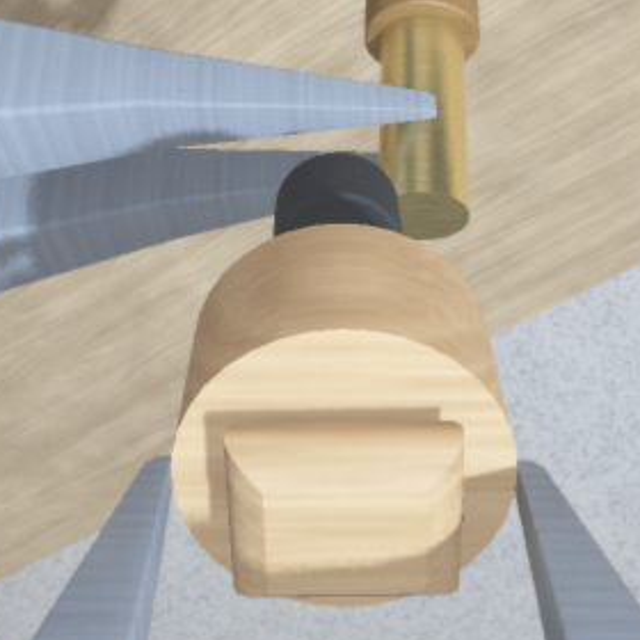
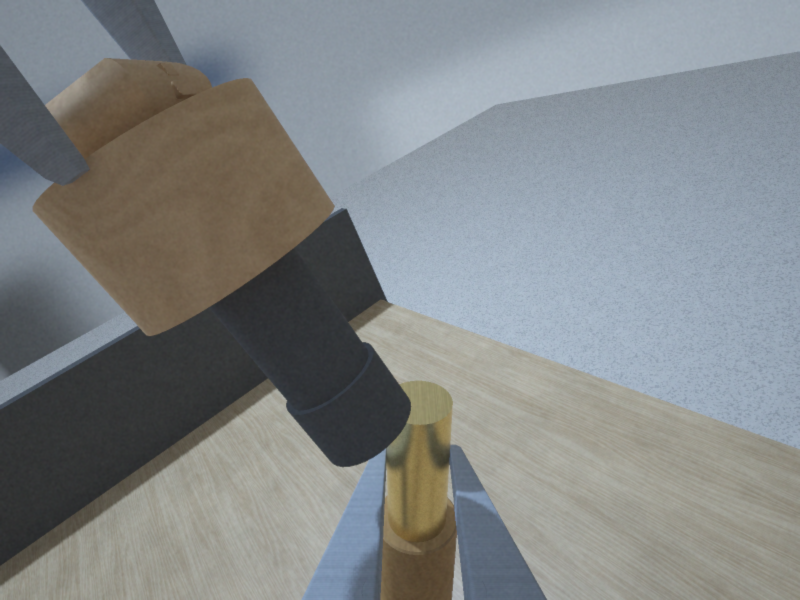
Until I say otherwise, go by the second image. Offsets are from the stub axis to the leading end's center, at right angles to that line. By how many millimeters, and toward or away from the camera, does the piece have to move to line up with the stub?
16.8 mm away from the camera.
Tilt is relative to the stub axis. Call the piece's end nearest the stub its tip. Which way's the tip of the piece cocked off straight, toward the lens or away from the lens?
Toward
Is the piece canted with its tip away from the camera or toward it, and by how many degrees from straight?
Tip toward the camera, 5°
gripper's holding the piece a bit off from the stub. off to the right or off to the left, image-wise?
to the left
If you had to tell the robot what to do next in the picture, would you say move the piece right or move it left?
I'd say move it right.
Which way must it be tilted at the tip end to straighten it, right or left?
left
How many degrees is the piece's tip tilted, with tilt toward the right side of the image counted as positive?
31°
